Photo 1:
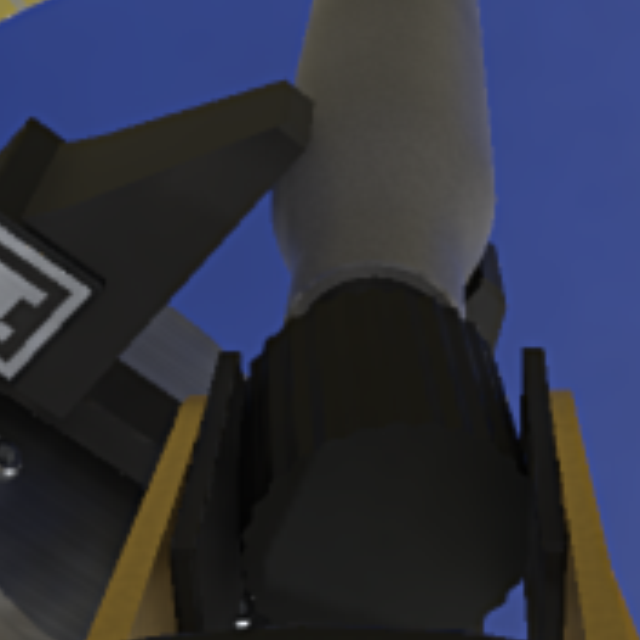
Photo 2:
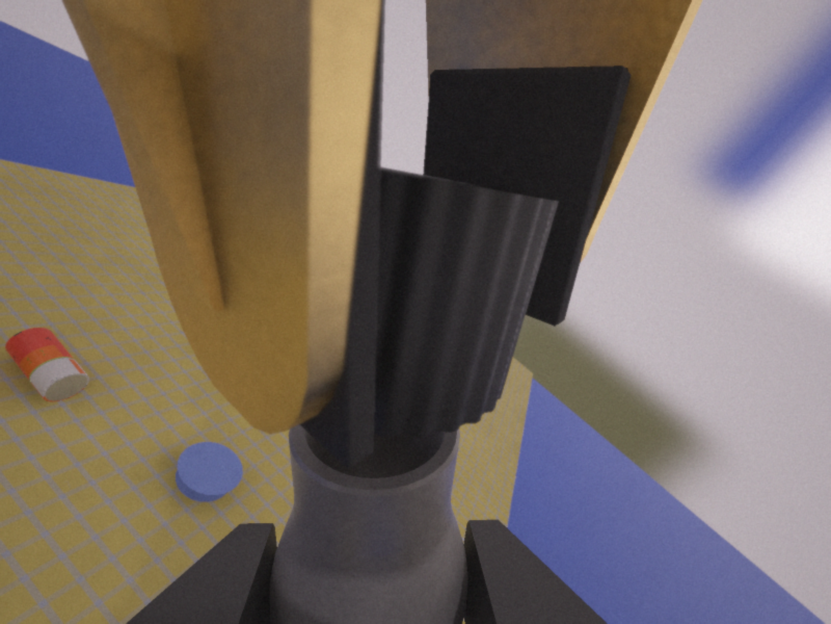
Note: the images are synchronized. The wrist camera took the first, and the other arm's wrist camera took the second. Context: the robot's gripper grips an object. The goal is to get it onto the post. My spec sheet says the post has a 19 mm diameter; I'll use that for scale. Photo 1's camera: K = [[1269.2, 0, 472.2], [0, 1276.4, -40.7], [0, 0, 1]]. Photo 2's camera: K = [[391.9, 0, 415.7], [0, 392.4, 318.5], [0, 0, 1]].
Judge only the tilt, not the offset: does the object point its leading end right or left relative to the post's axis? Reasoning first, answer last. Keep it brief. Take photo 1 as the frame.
Leading end at [370, 399]
10 mm back along its center line: [382, 475]
If it were straight, that would be at [365, 475]
The difference has a component of 16.4 px right
At about 11.25 px/mm, that's 16.4 / 11.25 = 1.5 mm
Its rear end leans asin(1.5 / 10) = 9° that way, so its leading end points left
So: left
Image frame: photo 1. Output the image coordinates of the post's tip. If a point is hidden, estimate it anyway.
[373, 341]
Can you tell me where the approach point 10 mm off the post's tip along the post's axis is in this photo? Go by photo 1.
[369, 407]
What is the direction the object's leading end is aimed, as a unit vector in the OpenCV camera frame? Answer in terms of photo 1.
[-0.18, -0.35, 0.92]
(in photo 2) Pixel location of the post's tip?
[376, 422]
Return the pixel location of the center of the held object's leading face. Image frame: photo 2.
[380, 357]
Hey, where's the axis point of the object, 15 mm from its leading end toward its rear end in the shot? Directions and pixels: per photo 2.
[404, 208]
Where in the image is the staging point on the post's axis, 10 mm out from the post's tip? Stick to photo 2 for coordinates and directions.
[378, 345]
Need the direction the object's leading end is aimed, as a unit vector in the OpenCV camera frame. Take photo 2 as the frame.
[-0.18, 0.92, 0.35]
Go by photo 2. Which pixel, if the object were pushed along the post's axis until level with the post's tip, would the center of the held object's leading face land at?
[378, 422]
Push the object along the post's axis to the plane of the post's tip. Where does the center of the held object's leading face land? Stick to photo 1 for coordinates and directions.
[374, 343]
